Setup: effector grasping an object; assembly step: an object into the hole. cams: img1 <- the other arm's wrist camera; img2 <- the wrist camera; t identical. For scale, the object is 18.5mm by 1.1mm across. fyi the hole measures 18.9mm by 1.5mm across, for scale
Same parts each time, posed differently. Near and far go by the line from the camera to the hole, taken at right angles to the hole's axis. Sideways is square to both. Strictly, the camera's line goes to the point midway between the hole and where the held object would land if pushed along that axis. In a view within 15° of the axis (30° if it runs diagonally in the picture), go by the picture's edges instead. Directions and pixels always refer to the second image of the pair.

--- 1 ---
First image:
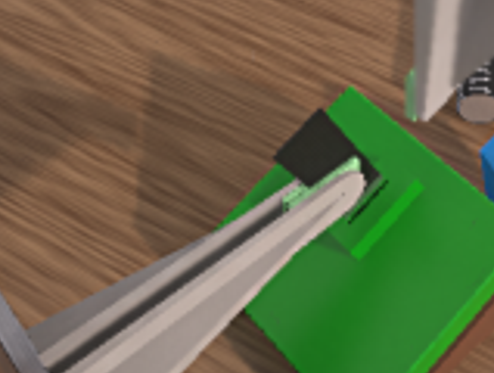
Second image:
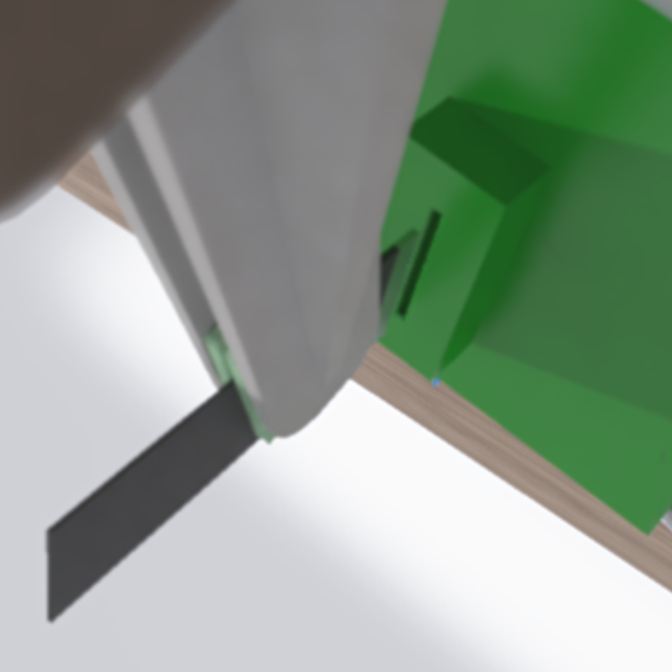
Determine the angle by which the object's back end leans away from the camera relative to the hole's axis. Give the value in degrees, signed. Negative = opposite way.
0
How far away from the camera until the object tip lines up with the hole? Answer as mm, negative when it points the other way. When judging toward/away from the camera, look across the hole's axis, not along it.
0.0
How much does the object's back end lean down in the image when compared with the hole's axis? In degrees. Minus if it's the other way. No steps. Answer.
0
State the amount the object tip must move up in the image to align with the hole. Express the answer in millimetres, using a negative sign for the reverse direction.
0.0

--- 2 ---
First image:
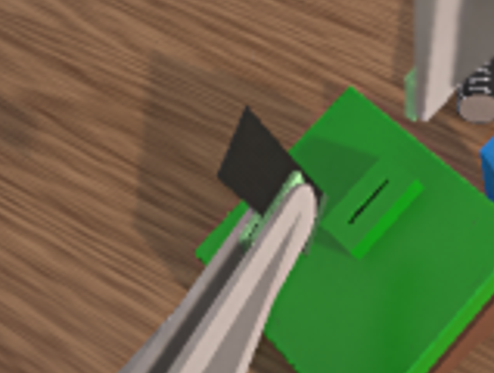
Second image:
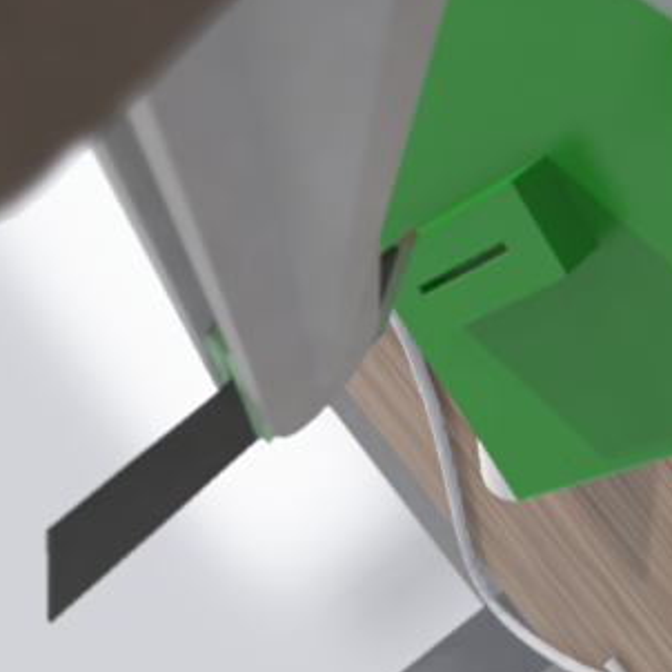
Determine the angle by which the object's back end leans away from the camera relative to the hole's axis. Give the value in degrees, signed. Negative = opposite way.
+4
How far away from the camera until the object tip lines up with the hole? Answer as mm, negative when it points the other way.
+16.5
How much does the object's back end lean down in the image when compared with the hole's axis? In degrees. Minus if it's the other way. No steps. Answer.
+2
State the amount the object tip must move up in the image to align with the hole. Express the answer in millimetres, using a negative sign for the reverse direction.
-4.0

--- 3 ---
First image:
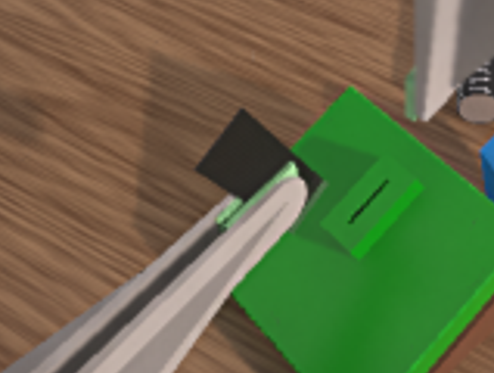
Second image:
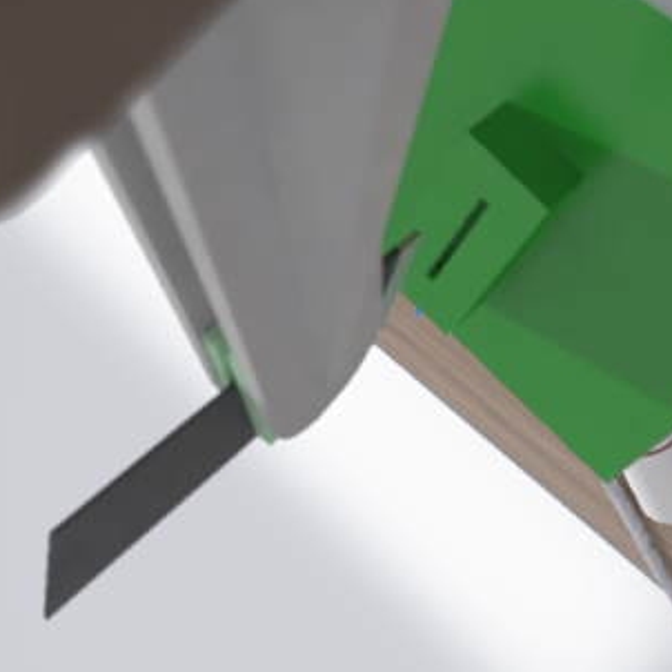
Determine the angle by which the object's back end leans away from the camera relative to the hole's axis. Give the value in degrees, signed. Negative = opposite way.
0
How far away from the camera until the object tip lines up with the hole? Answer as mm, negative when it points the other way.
+13.8
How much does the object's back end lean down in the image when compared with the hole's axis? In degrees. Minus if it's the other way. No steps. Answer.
0
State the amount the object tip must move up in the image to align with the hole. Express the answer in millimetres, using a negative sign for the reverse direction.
-0.9

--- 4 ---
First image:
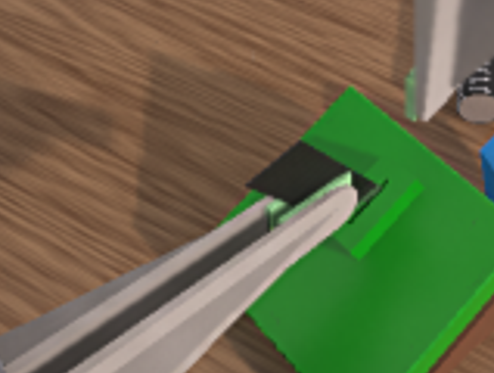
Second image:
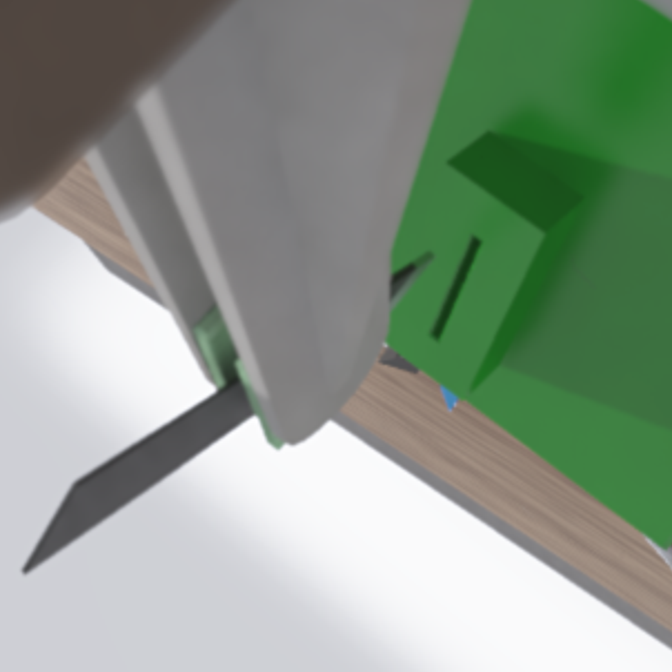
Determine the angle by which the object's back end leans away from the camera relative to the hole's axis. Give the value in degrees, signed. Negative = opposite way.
-6
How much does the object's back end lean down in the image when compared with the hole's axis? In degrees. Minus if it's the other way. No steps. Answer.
-4
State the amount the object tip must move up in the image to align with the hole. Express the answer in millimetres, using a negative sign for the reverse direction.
-4.1

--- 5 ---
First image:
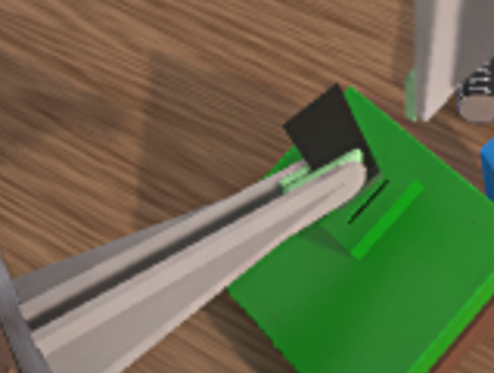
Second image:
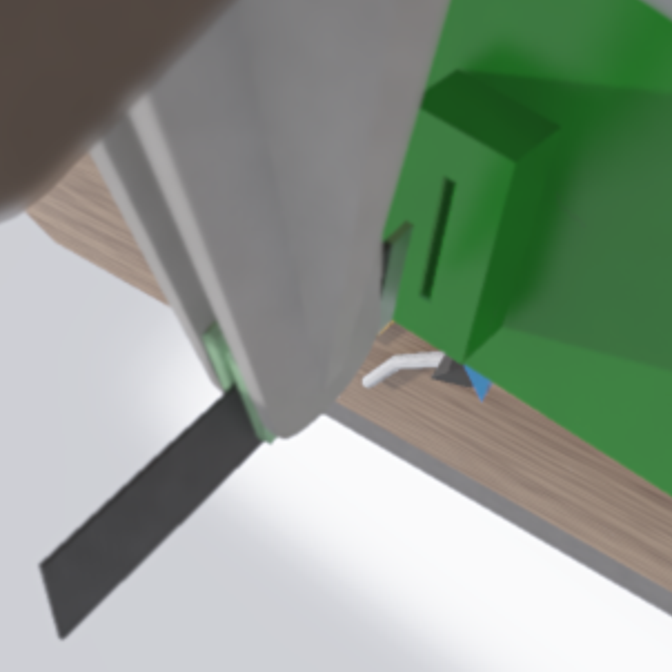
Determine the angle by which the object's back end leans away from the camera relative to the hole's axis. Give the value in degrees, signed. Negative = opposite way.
+6
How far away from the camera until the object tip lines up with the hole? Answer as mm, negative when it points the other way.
-0.1
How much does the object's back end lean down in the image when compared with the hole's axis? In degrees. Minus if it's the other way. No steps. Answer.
+4
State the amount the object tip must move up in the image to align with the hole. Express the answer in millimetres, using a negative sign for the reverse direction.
+0.1

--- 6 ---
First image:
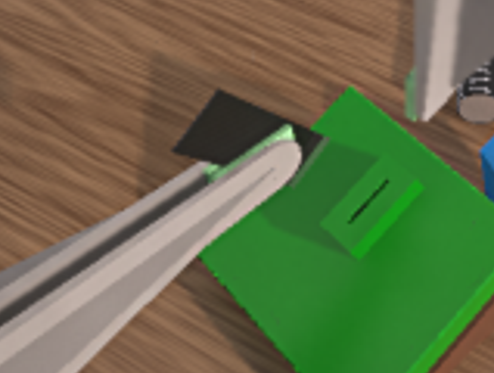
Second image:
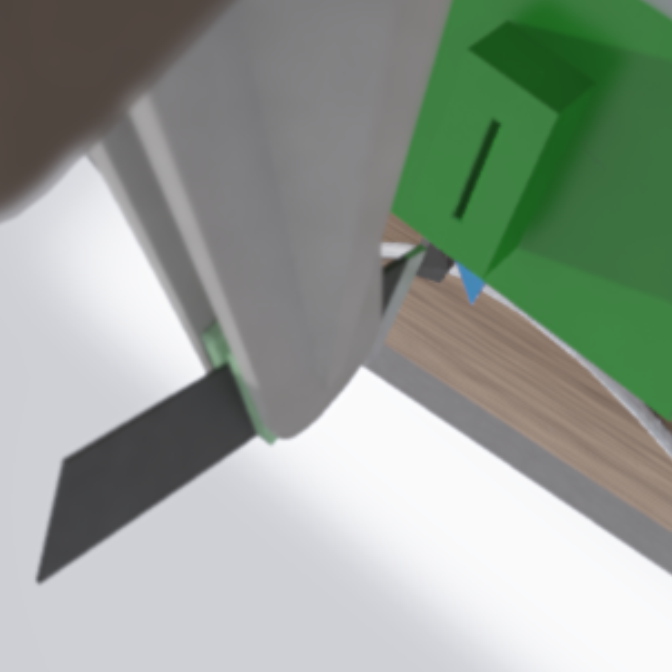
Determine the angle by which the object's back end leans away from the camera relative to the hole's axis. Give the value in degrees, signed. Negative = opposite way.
-9
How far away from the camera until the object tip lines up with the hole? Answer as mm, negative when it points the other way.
+6.0
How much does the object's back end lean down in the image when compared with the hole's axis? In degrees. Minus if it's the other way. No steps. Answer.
-6
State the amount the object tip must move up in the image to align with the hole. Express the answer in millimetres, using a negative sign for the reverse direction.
+6.6
